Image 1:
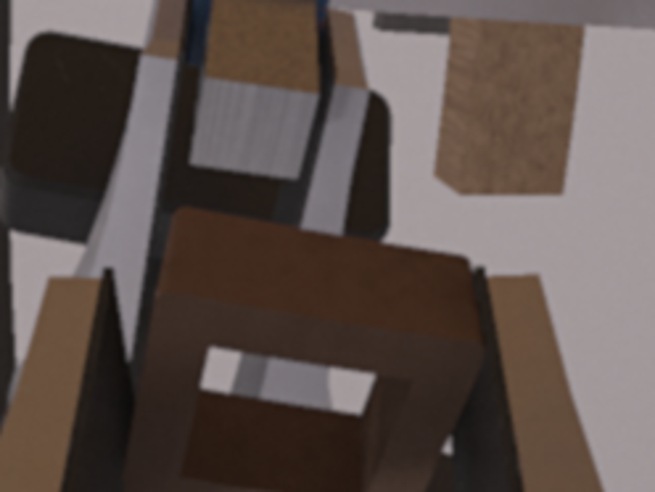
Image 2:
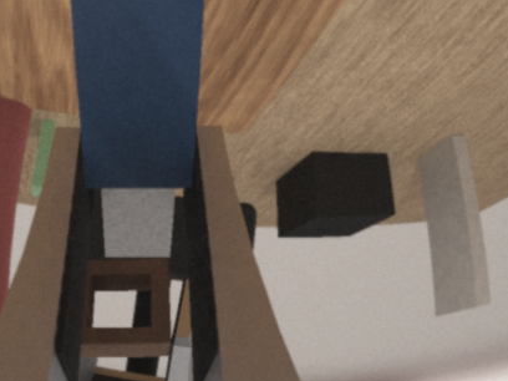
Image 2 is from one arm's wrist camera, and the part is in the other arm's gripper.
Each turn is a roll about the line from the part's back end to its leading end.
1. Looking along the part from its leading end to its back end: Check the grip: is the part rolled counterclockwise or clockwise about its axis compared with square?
counterclockwise
